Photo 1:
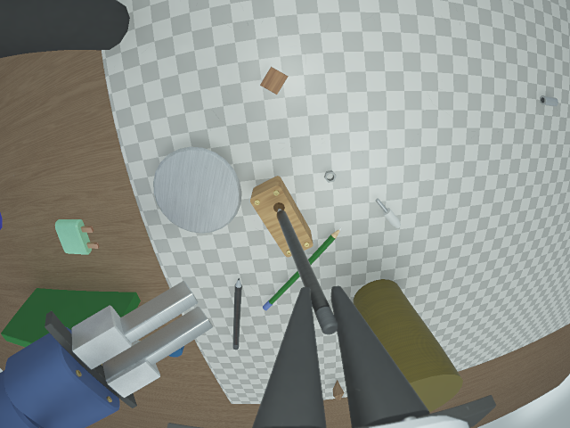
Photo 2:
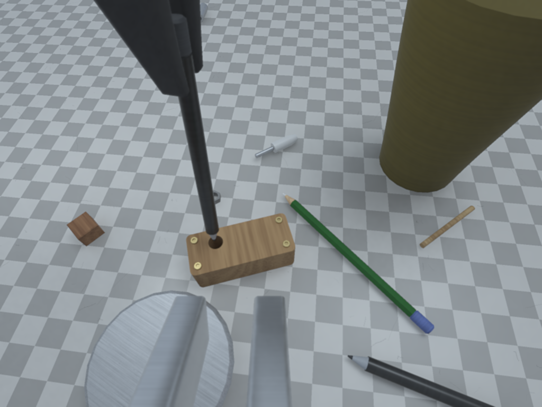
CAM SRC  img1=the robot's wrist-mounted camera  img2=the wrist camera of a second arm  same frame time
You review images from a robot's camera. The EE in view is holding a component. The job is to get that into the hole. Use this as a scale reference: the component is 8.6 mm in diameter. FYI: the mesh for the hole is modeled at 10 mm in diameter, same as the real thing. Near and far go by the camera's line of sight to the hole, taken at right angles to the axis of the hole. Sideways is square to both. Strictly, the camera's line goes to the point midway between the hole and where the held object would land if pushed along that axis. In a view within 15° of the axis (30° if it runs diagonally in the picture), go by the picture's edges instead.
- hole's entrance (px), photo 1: (279, 207)
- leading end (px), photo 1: (278, 208)
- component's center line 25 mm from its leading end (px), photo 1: (284, 222)
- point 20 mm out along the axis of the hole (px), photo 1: (278, 218)
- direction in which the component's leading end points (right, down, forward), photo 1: [-0.21, -0.44, 0.87]
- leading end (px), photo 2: (214, 240)
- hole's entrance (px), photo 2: (215, 242)
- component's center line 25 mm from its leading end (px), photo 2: (209, 215)
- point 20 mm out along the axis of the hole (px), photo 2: (210, 228)
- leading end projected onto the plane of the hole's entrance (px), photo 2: (215, 242)
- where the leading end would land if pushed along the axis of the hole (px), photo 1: (278, 207)
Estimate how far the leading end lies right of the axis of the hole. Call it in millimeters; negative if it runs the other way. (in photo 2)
0
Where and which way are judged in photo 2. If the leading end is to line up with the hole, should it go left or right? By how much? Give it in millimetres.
0 mm
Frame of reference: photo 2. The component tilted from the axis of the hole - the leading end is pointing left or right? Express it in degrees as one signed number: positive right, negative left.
-7.2
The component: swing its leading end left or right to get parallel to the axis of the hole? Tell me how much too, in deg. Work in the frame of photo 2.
right, 7.2°
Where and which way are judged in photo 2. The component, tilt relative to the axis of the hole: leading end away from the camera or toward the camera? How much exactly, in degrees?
toward, 8.8°
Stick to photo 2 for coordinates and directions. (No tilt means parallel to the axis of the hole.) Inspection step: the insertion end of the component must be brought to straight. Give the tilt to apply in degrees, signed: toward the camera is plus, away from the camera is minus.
-8.8°
